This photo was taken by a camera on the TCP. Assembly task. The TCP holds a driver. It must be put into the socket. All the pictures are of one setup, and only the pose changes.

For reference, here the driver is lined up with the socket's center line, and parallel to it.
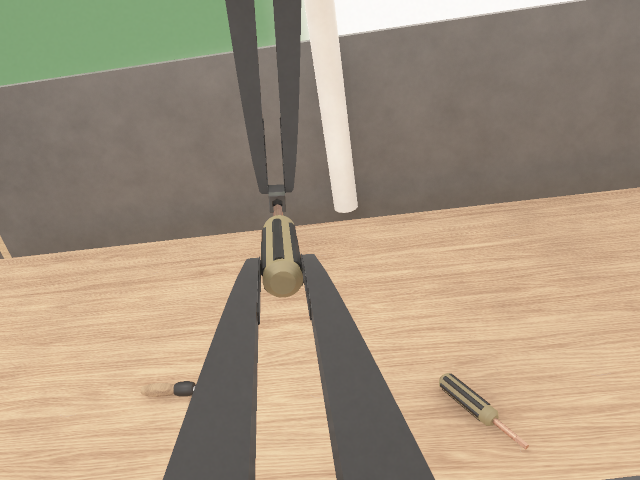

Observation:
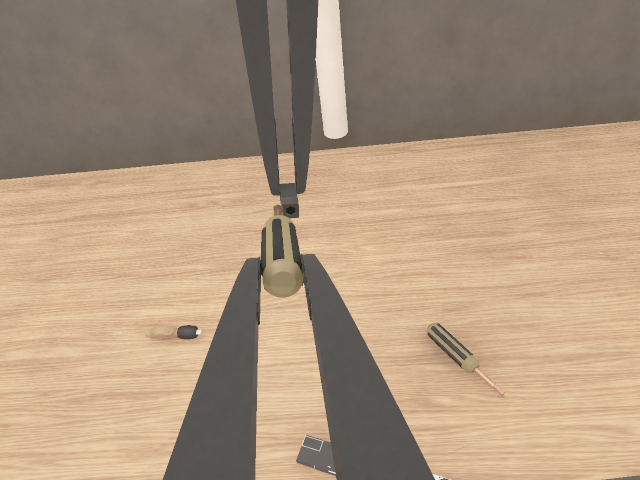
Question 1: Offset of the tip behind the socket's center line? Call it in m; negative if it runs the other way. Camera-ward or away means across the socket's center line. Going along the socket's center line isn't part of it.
-0.0057
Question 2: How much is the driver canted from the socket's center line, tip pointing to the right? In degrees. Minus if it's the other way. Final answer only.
1
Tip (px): [277, 208]

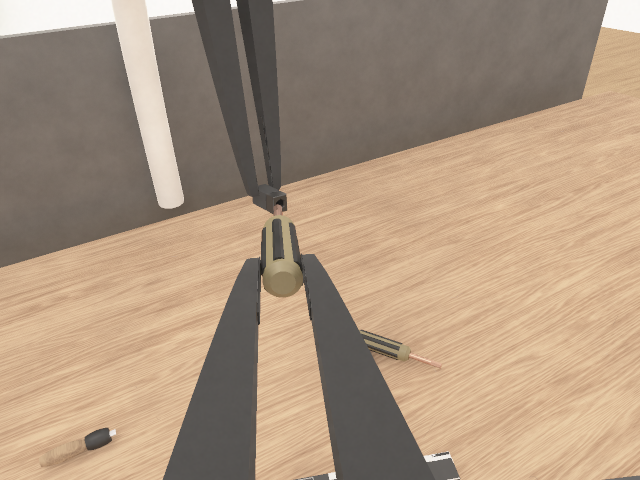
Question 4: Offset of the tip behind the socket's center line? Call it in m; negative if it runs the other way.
-0.0035
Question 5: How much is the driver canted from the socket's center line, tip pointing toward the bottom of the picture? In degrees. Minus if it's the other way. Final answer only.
-15
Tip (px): [277, 208]

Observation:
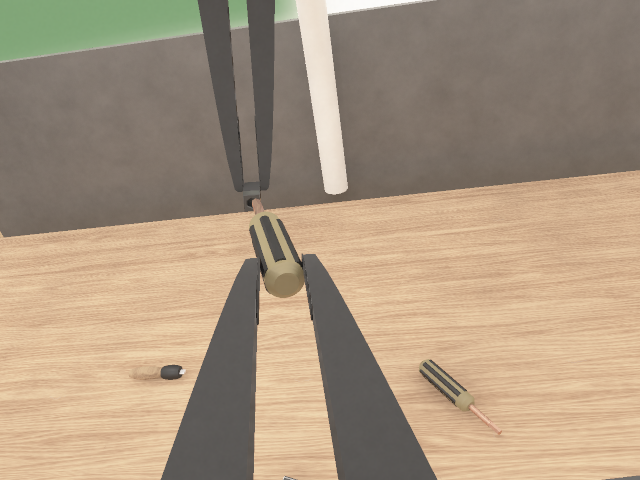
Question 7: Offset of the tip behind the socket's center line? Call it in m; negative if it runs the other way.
-0.0051
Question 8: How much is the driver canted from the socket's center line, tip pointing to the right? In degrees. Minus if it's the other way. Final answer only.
-8
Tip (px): [255, 202]

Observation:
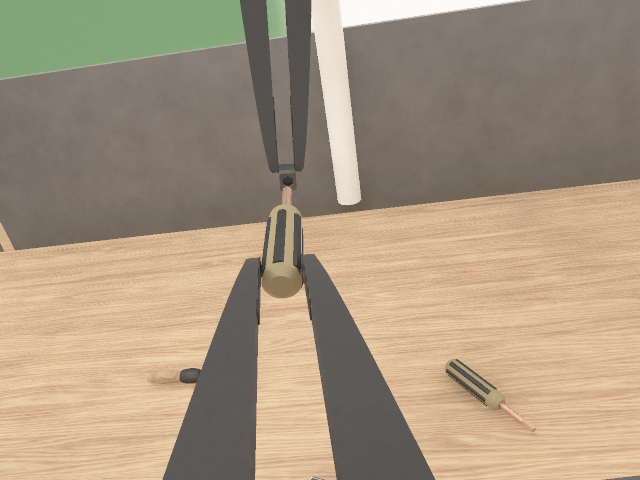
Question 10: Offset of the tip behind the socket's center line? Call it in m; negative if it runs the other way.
0.0010
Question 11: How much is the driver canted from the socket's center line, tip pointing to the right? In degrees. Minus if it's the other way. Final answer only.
5
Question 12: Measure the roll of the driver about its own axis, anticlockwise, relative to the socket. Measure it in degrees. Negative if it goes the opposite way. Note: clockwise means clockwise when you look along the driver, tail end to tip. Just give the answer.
0
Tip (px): [287, 190]

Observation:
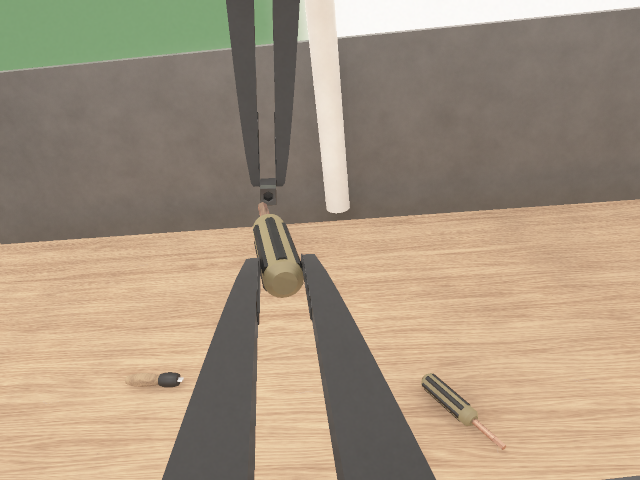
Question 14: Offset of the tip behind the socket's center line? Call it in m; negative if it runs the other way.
0.0009
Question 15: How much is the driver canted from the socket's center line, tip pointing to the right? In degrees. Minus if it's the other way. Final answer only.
-6
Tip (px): [262, 206]

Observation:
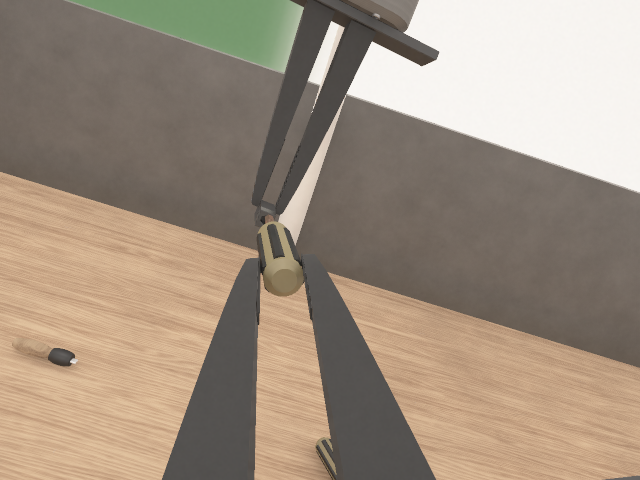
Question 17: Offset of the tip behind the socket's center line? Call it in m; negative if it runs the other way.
-0.0041
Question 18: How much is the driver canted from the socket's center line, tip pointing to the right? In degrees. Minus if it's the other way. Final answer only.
-2
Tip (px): [268, 218]

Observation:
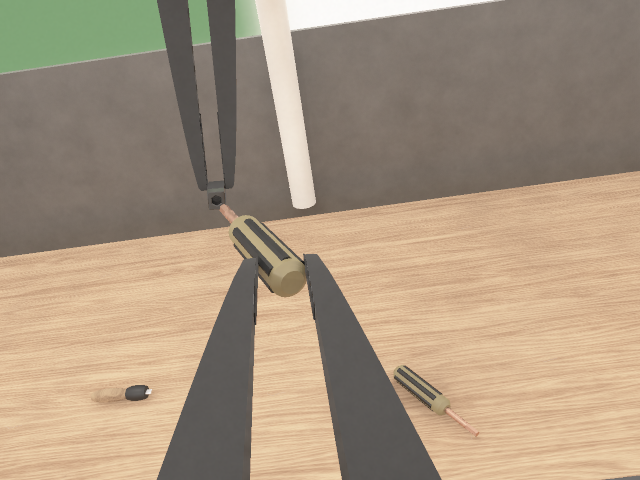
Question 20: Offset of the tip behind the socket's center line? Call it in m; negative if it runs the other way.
0.0003
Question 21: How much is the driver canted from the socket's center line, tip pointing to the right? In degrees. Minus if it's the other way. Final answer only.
-17
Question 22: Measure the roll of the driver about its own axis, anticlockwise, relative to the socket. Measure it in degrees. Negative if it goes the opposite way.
-8
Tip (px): [223, 208]
